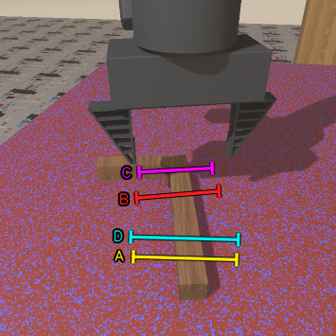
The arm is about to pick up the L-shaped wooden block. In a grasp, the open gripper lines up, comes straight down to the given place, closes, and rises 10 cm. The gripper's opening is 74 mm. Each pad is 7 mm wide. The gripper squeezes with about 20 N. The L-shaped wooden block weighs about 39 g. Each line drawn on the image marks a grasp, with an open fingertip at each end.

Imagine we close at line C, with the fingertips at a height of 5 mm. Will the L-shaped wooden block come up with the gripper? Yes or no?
No
